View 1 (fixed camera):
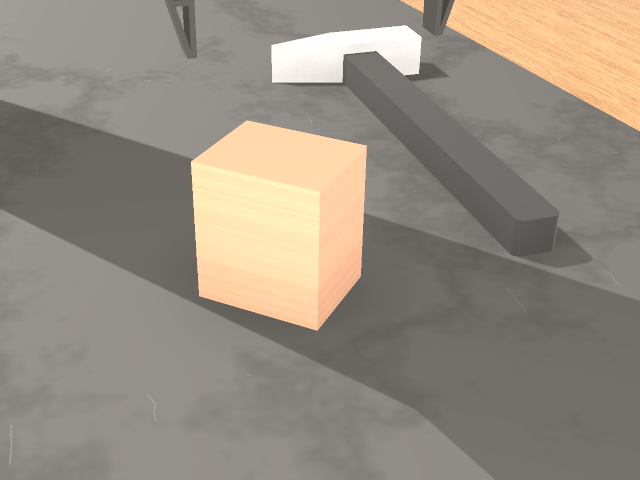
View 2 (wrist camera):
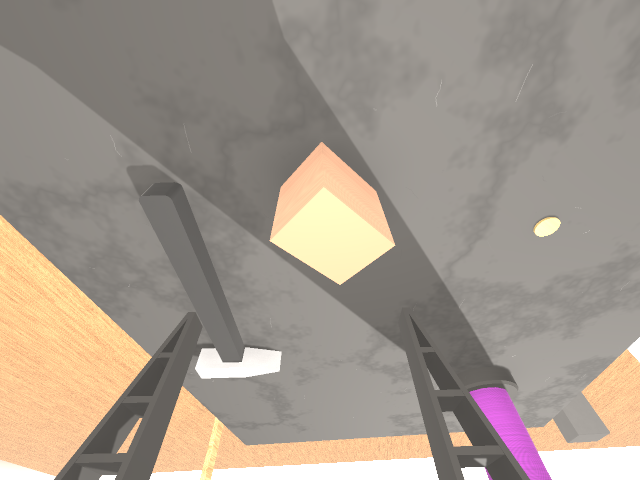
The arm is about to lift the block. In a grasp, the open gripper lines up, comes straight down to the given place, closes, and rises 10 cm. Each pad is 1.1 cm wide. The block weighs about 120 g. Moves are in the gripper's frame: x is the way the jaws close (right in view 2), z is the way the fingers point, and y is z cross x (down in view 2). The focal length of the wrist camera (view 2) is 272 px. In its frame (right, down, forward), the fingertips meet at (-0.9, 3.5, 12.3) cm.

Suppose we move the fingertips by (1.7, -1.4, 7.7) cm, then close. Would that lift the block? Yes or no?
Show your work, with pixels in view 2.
Open fingertips: (258, 202) and (400, 199)
Their height above the table: 2.1 cm
Way in: clear.
The fingers overlap it by 3.9 cm from their tips.
Width at the pads: 6.6 cm
Once gripped, the pads press on it head-on.
Weight: about 120 g
Center of mass: (330, 212), 0.3 cm horizontally from the middle of where it's gripped
The pads can hold that.
Answer: Yes

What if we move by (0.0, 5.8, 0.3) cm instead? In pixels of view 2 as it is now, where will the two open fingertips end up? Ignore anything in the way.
(229, 373) and (382, 369)

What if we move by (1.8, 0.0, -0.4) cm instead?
(237, 326) and (443, 321)

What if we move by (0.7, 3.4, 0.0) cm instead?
(231, 357) and (402, 353)

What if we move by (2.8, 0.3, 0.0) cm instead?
(262, 322) and (460, 318)

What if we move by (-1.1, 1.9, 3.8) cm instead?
(211, 285) and (362, 281)

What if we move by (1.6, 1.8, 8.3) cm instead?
(265, 235) and (390, 233)

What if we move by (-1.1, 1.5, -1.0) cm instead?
(177, 359) and (375, 355)

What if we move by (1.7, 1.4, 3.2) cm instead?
(253, 286) and (411, 283)
